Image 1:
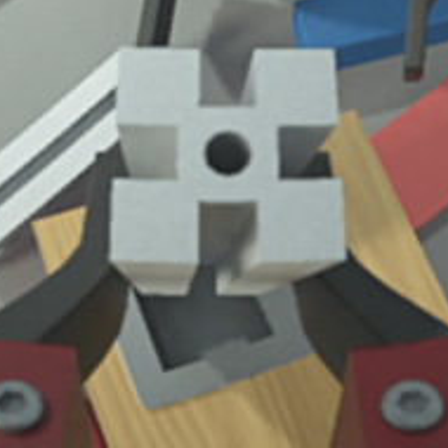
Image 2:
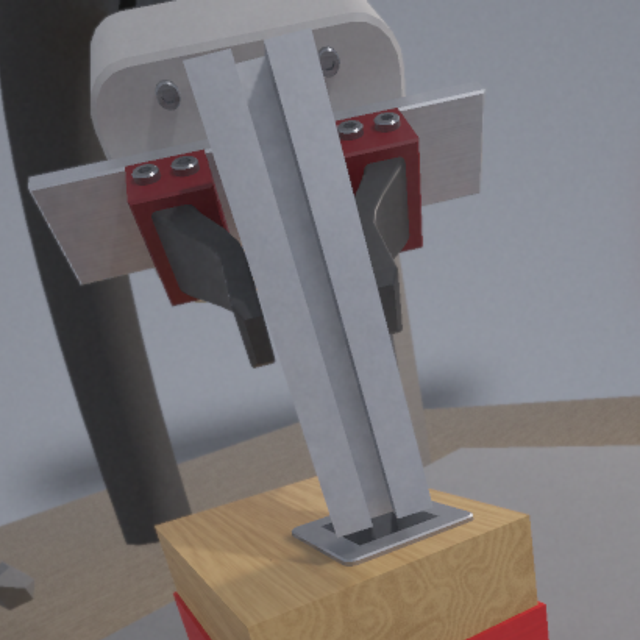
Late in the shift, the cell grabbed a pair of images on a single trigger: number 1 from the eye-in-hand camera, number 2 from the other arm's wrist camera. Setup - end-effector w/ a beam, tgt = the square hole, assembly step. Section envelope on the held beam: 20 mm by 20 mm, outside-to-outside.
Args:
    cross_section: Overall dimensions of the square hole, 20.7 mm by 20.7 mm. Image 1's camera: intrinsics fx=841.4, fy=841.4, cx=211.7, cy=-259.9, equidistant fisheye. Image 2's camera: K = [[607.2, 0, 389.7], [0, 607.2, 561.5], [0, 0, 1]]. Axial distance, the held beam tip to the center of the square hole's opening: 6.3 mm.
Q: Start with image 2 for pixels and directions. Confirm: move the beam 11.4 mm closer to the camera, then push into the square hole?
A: Not yet. That move goes the wrong way. Swing the beam's rear end 5° right, pivoting on its leading end. Roll it 20° counterclockwise, as seen from its rear end. Shift the beam 11.4 mm farther from the camera. Then push it straight in.
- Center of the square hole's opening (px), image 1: (198, 303)
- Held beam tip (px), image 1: (201, 240)
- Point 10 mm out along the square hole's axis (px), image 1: (195, 301)
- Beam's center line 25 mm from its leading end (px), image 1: (206, 223)
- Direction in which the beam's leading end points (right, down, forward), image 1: [-0.04, 0.64, 0.77]
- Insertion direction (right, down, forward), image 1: [0.05, 0.65, 0.76]
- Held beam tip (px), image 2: (377, 509)
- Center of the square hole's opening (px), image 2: (378, 521)
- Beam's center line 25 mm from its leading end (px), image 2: (343, 393)
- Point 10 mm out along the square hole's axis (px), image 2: (370, 480)
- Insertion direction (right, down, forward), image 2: [0.17, 0.91, 0.38]
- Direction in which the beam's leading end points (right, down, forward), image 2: [0.26, 0.89, 0.37]
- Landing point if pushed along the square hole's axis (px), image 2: (382, 537)
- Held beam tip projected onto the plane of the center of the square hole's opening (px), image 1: (203, 244)
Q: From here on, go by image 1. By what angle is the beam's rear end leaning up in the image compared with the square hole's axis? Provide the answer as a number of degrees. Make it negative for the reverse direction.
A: -1
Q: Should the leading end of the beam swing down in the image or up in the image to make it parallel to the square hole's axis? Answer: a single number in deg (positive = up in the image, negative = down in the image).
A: -1
